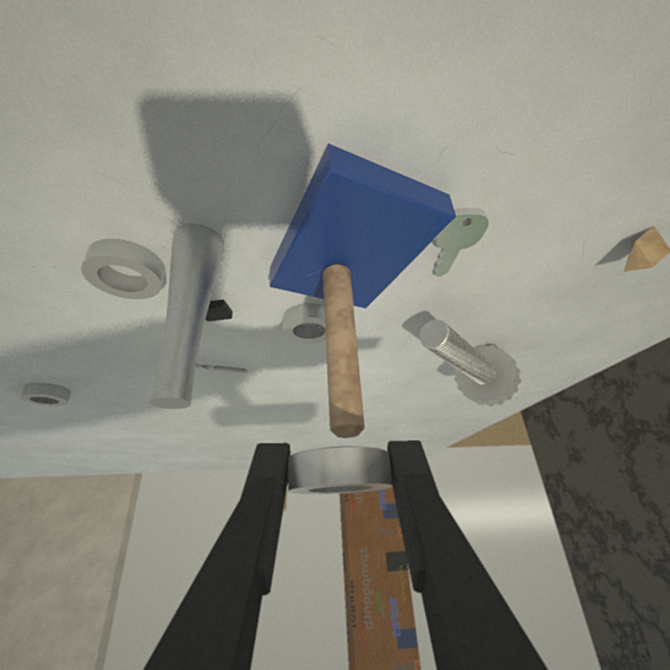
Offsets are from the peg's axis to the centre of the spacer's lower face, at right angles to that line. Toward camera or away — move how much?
4.7 mm away from the camera.
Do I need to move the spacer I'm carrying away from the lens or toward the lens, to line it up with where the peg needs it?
I need to move it away from the lens.
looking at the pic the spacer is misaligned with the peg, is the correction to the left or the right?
to the right
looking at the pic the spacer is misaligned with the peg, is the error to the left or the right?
to the left
